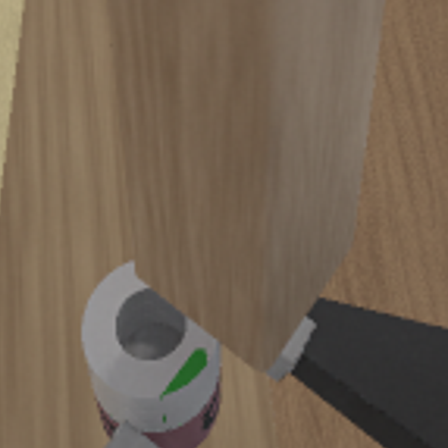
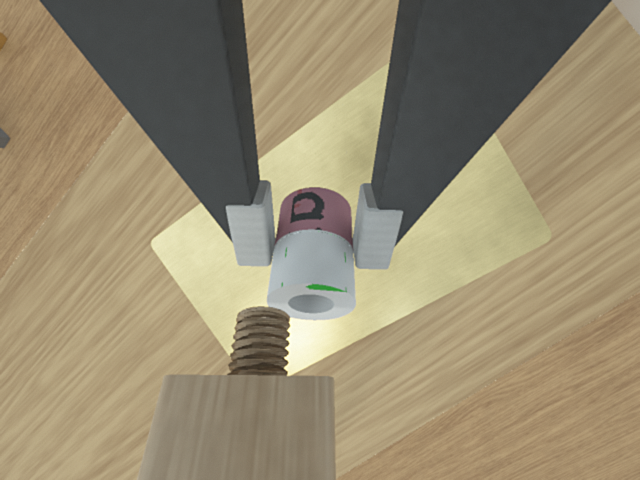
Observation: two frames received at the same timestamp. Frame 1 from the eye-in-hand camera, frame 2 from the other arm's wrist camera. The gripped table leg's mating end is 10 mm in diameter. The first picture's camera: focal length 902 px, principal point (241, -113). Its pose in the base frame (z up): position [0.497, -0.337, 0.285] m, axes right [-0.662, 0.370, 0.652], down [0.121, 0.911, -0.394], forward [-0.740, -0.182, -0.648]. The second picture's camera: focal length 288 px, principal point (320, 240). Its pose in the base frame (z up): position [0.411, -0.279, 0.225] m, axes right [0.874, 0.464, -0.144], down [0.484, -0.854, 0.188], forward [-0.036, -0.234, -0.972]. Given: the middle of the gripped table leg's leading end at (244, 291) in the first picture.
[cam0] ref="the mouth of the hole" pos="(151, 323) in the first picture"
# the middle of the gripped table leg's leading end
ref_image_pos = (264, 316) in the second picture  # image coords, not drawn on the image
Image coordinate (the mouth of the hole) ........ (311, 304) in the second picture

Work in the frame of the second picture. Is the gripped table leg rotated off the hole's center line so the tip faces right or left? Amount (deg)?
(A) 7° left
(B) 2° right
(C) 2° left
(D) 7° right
C

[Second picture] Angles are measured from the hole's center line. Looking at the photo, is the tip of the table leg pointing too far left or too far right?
It's pointing too far left.

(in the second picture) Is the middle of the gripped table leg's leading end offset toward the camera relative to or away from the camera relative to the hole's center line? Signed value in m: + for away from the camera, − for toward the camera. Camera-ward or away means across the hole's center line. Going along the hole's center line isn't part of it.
-0.0103

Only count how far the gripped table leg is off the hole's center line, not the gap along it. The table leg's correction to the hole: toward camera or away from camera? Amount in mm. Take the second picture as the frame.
Away from camera, 10.3 mm.

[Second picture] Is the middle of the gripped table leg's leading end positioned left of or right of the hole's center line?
left

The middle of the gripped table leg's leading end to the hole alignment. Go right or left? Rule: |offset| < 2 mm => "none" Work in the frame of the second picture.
right
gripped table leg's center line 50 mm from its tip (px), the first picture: (247, 96)
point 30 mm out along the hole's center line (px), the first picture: (138, 219)
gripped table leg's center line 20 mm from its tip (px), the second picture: (249, 452)
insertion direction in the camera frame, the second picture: [0.03, -0.81, 0.59]
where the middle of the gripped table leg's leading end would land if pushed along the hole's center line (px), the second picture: (269, 280)
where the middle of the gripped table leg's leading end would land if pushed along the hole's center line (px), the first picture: (243, 315)
